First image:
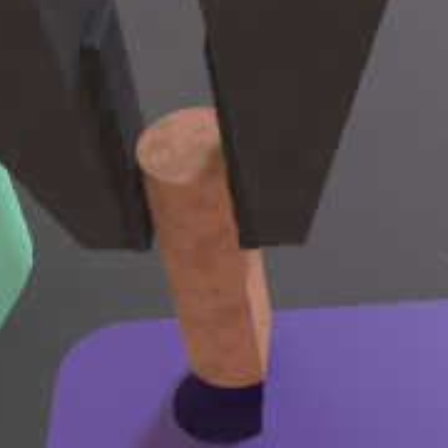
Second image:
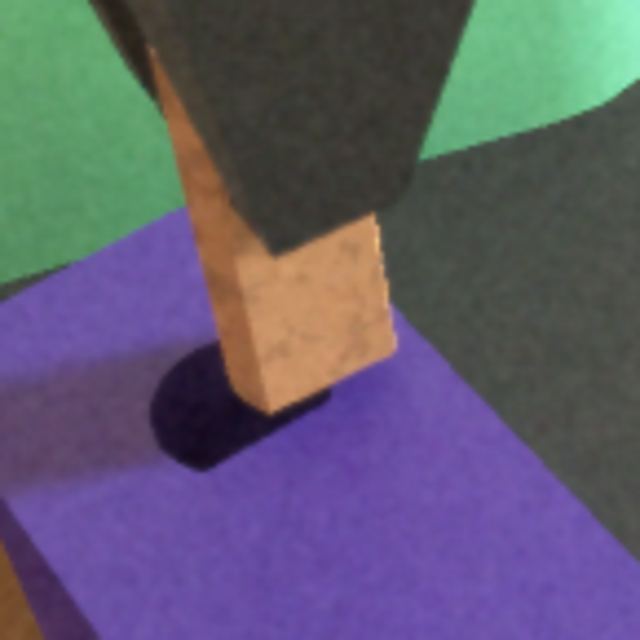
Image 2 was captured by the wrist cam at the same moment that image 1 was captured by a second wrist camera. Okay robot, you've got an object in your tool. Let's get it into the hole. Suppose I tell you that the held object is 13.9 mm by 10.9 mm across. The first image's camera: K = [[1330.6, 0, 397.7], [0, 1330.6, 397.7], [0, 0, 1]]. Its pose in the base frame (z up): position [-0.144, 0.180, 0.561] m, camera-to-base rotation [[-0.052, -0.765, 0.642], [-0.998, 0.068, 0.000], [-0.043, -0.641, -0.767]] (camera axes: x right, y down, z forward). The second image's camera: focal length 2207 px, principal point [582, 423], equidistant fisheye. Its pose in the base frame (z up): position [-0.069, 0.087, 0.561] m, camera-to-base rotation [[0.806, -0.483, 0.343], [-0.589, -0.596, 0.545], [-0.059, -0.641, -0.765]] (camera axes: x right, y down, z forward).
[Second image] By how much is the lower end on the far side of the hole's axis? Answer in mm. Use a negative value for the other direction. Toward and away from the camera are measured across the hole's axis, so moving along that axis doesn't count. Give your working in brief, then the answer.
The second image: lower end at [310, 352], hole at [239, 403]
The first image: lower end at [238, 348], hole at [229, 399]
Let g be the gap along the axis, d the offset away from the second image's camera, and s the offset to the right in the second image
s ≈ 6.7 mm
In the second image it looks 2.4 mm out along the axis: 0.67 g + 0.74 d - 0.02 s = 2.4
In the first image it looks 2.8 mm across the axis (right is positive): -0.85 d + 0.52 s = 2.8
Solving: g = 2.9 mm, d = 0.8 mm
Answer: +0.8

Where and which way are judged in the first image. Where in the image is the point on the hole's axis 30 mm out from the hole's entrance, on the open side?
[192, 234]

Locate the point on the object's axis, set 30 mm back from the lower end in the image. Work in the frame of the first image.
[202, 174]

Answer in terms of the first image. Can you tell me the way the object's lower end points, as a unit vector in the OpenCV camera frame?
[0.05, 0.65, 0.76]

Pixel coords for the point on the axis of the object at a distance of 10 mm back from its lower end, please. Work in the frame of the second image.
[292, 266]

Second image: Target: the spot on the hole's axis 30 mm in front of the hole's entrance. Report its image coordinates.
[168, 133]

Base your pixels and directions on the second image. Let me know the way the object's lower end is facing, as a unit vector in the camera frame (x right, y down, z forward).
[0.05, 0.65, 0.76]

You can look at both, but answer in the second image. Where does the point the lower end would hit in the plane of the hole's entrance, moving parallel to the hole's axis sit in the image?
[315, 376]

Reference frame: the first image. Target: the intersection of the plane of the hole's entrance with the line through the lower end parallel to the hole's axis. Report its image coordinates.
[241, 362]

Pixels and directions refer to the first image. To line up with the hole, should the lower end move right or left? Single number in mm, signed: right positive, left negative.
-2.7
